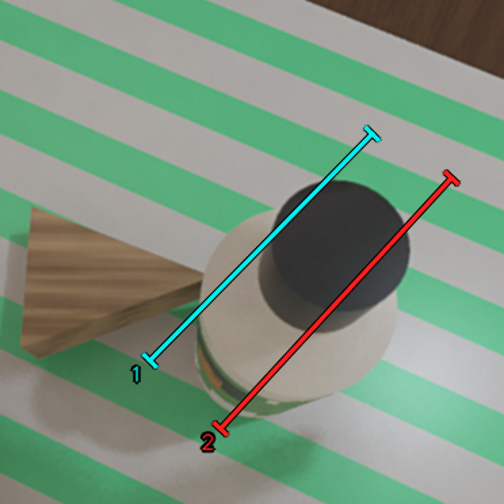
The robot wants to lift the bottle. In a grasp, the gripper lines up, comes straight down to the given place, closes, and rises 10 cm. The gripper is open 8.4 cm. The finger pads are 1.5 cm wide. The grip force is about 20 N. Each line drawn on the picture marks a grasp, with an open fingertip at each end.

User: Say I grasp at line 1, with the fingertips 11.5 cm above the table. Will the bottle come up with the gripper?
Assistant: No.
